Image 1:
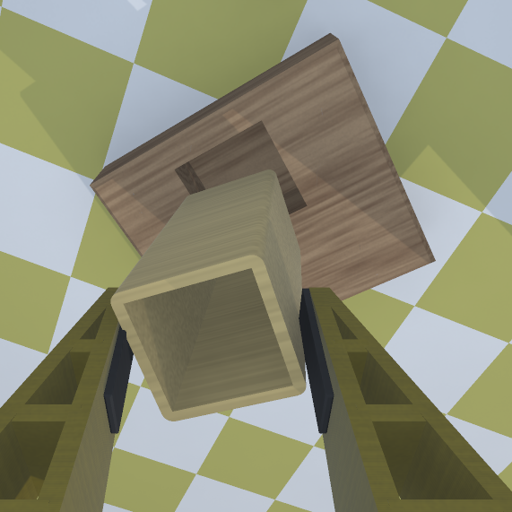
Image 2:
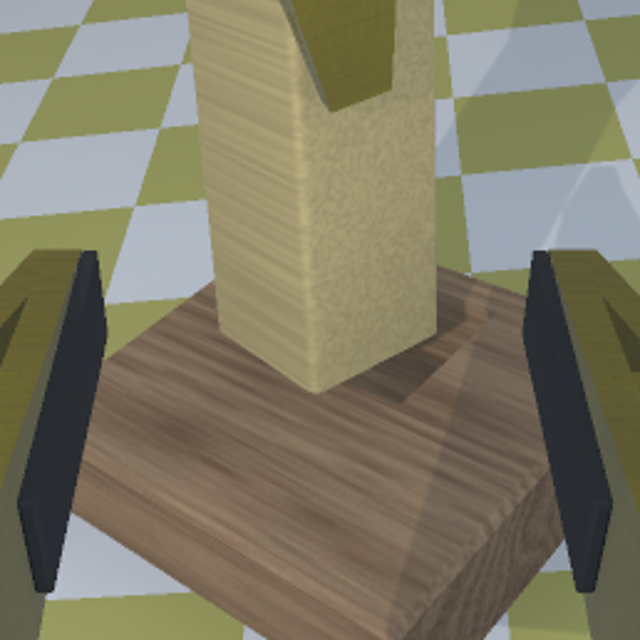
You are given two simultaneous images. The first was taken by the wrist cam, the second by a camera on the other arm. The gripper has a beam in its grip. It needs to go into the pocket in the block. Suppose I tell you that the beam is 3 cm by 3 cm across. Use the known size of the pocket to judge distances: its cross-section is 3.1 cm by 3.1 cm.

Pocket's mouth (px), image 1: (241, 187)
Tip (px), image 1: (243, 226)
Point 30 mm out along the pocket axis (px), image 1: (238, 227)
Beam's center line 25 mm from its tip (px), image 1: (235, 254)
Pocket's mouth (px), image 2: (383, 330)
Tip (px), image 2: (327, 329)
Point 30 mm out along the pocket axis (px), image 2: (365, 197)
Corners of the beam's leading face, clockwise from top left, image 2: (214, 327), (337, 272), (441, 330), (314, 396)
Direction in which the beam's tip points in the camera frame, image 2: [0.05, 0.90, 0.44]
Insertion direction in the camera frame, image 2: [0.14, 0.84, 0.52]
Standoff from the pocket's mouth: 0.0053 m
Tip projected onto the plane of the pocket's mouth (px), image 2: (330, 351)
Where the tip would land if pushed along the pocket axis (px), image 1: (243, 220)

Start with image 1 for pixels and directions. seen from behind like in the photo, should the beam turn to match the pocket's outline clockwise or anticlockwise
anticlockwise

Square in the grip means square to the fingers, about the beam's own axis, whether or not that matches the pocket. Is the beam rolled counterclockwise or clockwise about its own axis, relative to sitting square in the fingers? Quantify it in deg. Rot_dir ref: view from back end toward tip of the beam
20 degrees counterclockwise

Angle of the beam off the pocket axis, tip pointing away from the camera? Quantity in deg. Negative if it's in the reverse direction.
6

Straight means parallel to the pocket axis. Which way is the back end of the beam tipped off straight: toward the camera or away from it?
The back end is tipped toward the camera.

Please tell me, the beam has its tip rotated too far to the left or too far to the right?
Too far to the right.

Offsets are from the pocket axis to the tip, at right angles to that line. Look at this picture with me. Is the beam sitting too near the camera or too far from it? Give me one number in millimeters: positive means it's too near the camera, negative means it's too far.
-11.1 mm

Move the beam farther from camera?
No

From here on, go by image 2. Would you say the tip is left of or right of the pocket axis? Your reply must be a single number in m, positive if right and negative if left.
-0.0105

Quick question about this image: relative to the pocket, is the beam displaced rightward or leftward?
It's displaced leftward.
